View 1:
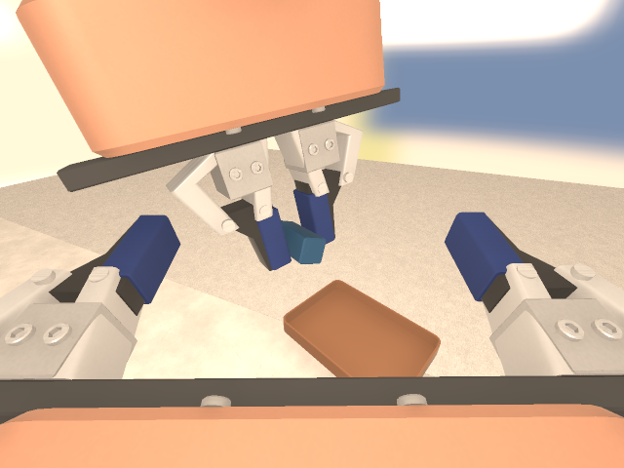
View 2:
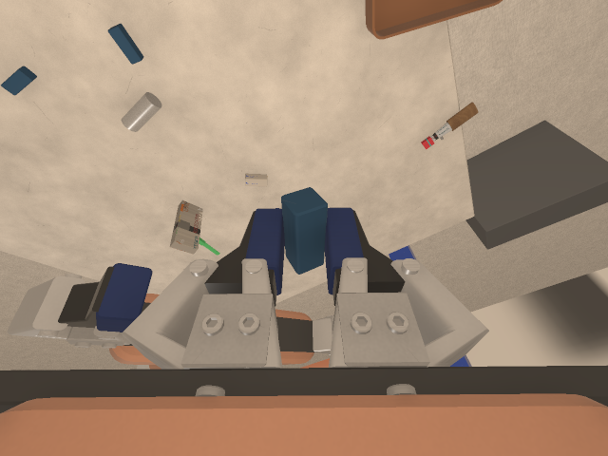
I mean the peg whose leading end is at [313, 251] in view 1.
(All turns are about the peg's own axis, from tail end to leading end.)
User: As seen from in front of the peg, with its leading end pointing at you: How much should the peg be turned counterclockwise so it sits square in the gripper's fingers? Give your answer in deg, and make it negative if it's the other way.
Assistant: 27.6
